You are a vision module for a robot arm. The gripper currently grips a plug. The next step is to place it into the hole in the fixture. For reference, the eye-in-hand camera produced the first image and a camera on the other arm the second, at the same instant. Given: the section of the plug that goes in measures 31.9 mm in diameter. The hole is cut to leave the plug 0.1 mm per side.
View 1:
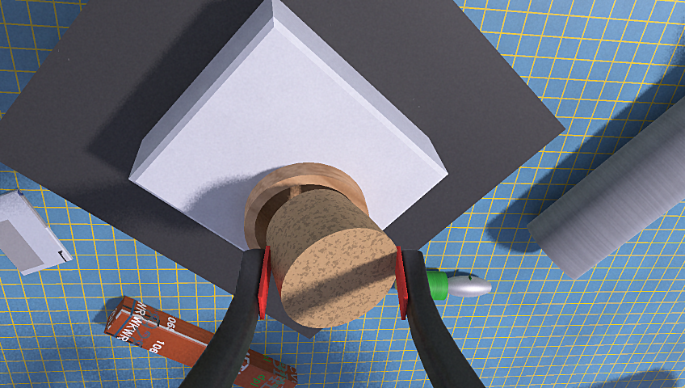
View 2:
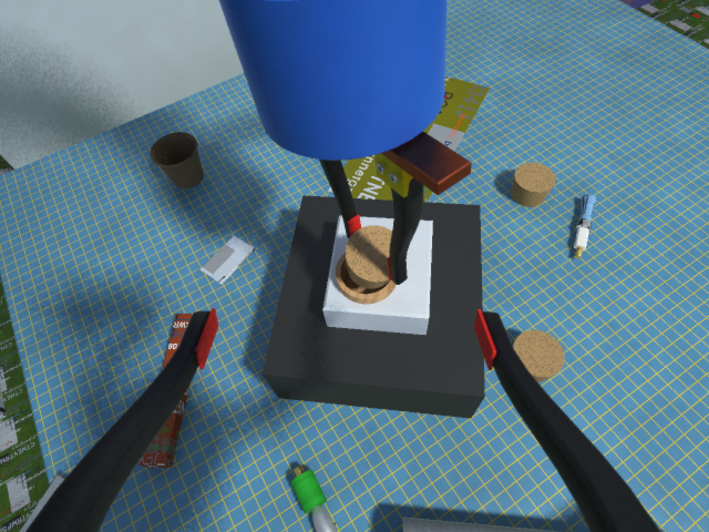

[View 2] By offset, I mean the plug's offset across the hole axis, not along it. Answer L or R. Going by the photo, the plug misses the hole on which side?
R
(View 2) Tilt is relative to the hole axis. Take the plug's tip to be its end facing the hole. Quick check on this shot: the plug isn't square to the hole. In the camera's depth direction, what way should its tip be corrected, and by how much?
Toward the camera, 13°
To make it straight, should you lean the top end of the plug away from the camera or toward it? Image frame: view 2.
away
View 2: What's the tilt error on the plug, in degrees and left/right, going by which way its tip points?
8° left
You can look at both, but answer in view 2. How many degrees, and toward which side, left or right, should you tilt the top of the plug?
8 degrees, left
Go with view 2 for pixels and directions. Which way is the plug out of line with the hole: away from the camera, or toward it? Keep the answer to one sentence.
It is out of line away from the camera.
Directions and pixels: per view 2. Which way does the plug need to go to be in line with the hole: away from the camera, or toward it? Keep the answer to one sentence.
It needs to go toward the camera.
